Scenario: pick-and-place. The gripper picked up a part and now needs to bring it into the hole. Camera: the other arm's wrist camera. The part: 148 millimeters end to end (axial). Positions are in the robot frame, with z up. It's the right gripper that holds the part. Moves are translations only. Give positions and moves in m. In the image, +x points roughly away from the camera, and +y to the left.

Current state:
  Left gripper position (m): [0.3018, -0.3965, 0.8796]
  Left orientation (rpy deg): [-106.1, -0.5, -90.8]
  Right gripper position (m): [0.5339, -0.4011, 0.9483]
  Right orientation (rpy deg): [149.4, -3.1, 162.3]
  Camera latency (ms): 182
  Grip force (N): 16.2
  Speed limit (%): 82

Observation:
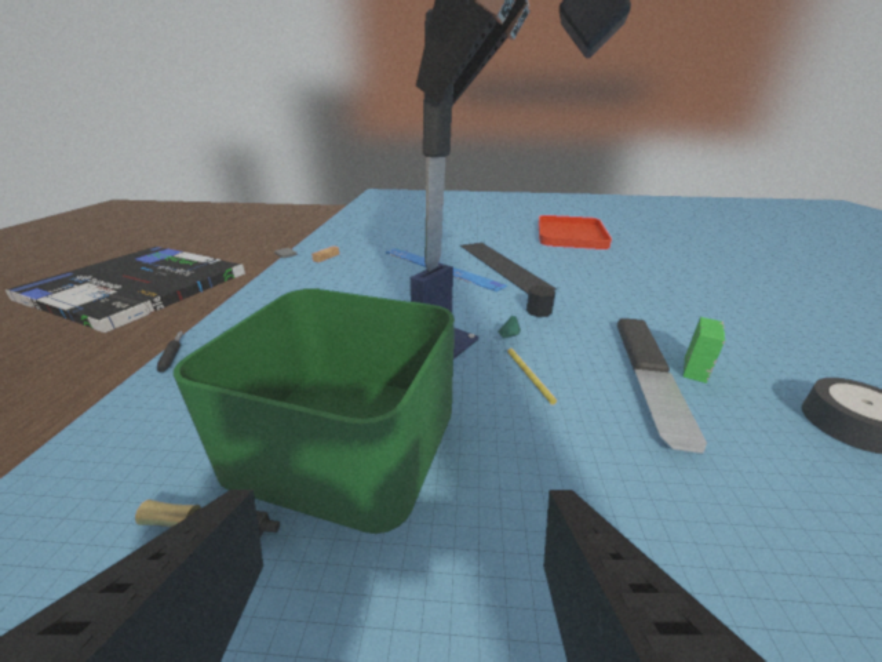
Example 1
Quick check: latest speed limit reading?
82%
